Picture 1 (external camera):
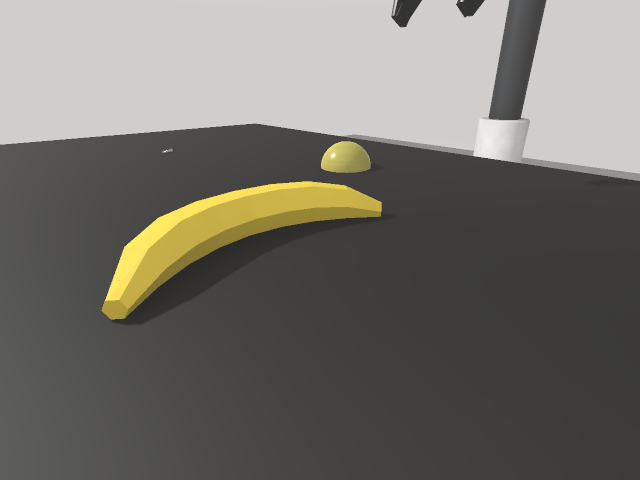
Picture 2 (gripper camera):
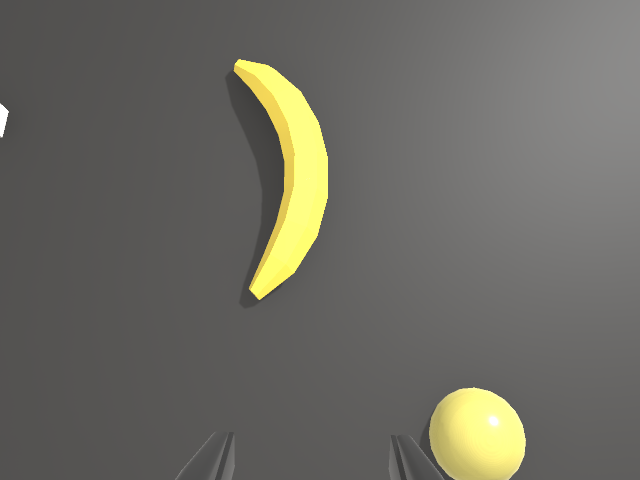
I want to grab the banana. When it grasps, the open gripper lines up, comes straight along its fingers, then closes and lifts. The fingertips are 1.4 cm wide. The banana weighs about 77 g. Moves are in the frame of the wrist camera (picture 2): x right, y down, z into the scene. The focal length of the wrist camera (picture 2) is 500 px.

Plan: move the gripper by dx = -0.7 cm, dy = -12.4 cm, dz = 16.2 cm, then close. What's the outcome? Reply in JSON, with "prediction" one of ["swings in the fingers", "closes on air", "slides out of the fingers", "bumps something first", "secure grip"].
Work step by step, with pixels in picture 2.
Open fingertips: [265, 163] and [346, 165]
Their height above the table: 1.4 cm
Way in: clear.
The fingers overlap it by 1.7 cm from their tips.
Width at the pads: 2.8 cm
Once gripped, the pads press on it head-on.
Weight: about 77 g
Center of mass: [291, 162]
The pads can hold that.
Answer: {"prediction": "secure grip"}

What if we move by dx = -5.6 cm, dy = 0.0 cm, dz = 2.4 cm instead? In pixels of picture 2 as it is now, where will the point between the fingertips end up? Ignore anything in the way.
[171, 424]
